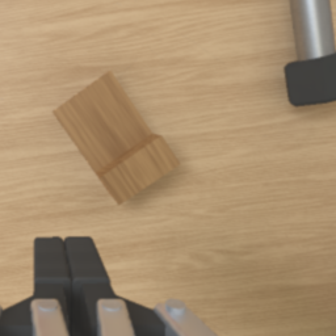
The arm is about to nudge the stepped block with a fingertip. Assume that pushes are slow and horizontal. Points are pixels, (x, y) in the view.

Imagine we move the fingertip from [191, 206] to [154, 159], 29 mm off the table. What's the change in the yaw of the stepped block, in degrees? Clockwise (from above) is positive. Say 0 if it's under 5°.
-13
